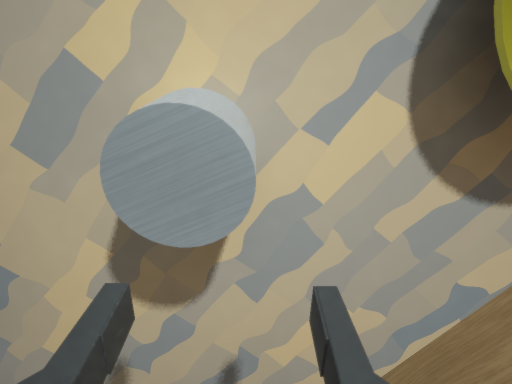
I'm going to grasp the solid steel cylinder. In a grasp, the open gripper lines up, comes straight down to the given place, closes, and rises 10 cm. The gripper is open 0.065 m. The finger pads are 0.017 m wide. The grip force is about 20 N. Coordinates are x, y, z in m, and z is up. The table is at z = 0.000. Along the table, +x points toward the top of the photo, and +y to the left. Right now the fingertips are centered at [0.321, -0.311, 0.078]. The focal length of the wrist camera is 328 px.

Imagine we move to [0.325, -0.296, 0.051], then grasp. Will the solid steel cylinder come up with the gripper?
No

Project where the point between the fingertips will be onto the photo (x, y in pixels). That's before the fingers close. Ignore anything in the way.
[192, 249]

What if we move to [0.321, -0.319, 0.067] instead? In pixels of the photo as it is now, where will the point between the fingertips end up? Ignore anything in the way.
[245, 282]

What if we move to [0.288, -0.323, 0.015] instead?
[254, 268]

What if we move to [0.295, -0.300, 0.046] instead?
[208, 296]

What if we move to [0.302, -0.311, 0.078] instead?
[224, 339]

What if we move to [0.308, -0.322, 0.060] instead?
[252, 295]

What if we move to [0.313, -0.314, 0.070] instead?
[231, 301]

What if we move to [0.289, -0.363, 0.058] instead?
[341, 323]

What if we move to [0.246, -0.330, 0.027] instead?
[266, 338]
